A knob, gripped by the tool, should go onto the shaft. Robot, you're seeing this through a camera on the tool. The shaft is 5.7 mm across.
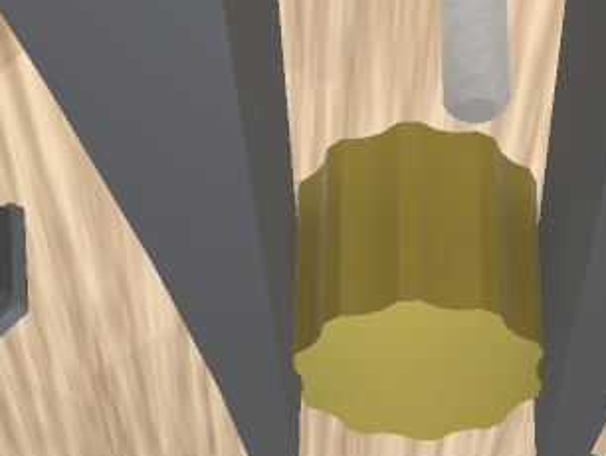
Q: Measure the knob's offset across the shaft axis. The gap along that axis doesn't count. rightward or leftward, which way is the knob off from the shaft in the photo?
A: leftward
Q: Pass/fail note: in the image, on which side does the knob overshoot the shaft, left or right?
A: Left
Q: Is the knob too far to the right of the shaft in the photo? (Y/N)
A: N
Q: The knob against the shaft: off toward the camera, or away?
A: away
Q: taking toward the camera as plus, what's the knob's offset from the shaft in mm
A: -1.4 mm
